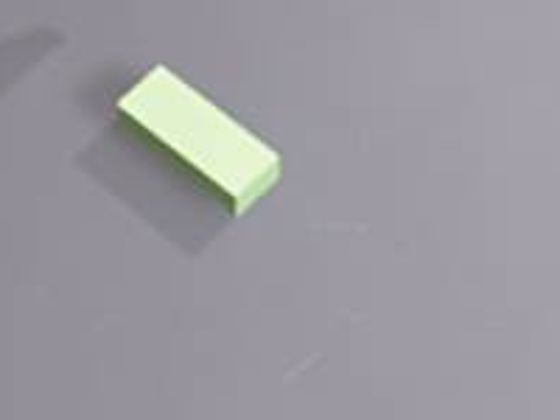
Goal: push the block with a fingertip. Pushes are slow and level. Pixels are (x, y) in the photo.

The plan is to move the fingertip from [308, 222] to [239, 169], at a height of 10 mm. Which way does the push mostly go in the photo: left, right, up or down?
left

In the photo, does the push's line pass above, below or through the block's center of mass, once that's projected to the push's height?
Through it

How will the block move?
It slides along with almost no turn.
